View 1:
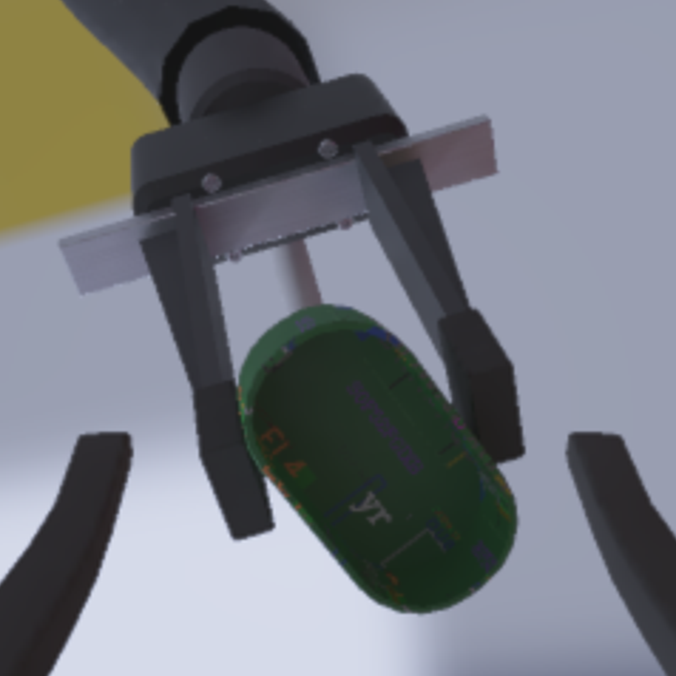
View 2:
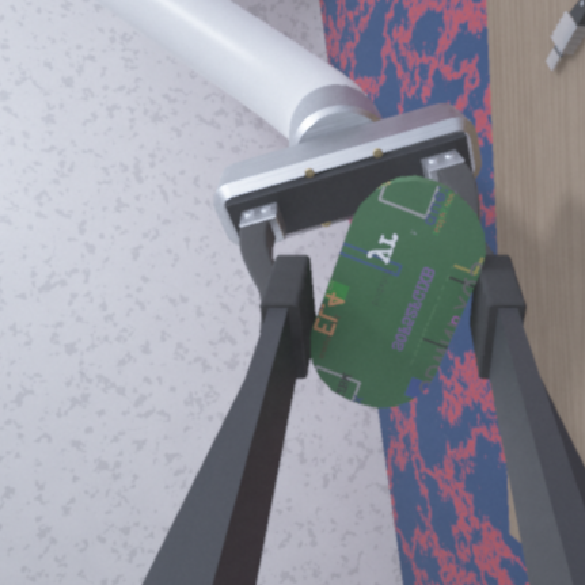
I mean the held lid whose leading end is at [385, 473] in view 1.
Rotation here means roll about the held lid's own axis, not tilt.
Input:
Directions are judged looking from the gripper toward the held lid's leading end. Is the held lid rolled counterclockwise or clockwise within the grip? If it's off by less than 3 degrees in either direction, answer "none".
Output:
clockwise

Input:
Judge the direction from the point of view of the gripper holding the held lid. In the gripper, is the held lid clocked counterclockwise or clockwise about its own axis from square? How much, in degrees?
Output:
clockwise, 21 degrees

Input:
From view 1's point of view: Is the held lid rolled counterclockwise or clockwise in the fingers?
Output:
counterclockwise
